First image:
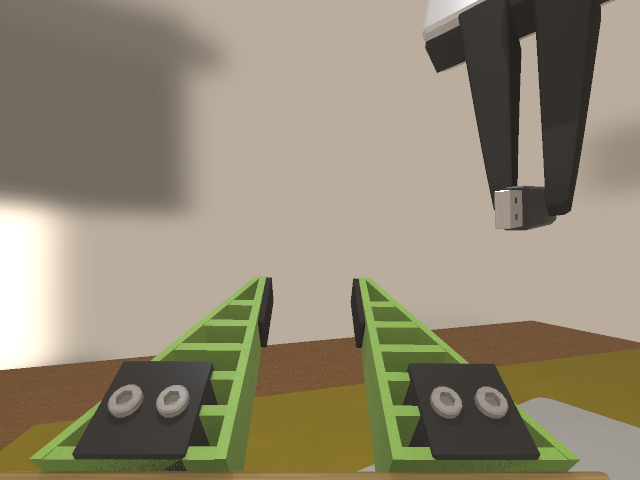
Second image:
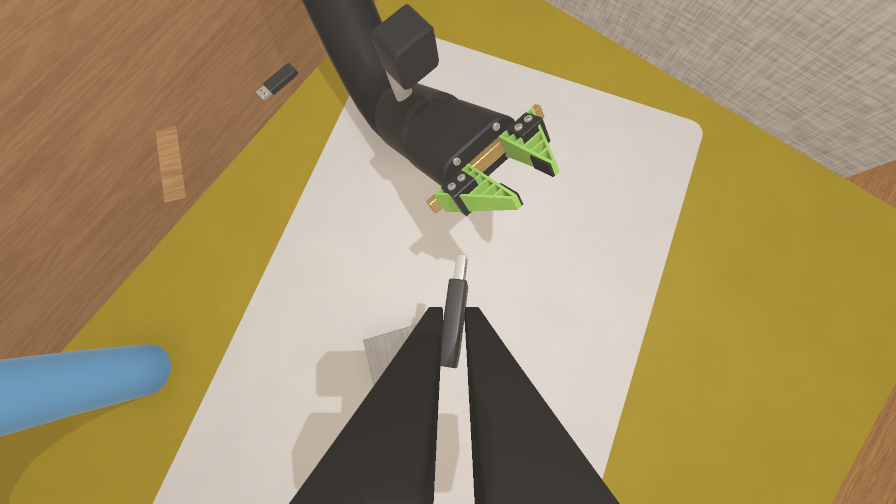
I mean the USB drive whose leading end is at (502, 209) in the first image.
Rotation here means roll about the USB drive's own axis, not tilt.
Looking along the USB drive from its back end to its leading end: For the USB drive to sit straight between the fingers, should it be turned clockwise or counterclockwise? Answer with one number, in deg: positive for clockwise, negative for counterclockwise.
5.1
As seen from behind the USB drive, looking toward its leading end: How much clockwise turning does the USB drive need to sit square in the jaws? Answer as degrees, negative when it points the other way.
5.1
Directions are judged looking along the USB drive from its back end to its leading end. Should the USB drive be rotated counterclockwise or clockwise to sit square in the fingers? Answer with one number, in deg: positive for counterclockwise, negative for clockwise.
-5.1
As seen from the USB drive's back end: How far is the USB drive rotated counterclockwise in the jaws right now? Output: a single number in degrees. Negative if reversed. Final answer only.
5.1
